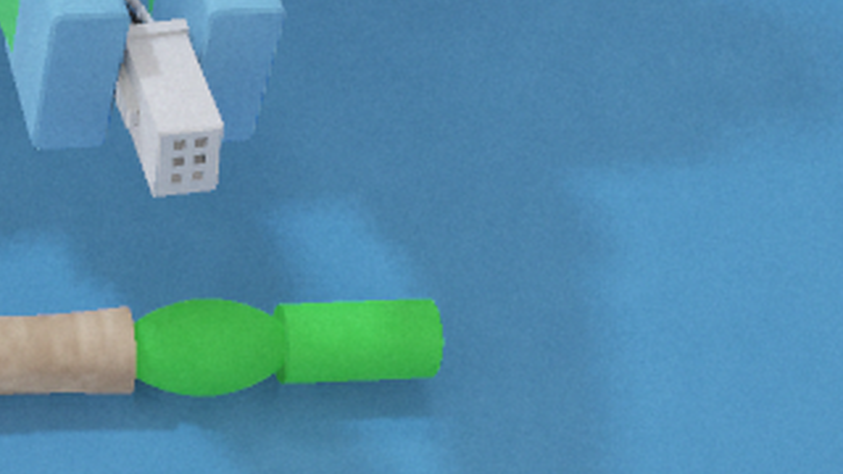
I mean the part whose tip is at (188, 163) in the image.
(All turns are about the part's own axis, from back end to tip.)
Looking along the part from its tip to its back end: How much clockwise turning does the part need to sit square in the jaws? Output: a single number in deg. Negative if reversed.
6
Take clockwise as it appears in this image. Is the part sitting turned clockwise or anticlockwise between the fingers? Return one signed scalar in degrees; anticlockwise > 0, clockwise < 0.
6
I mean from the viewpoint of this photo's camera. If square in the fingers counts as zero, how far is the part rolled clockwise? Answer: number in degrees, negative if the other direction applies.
-6
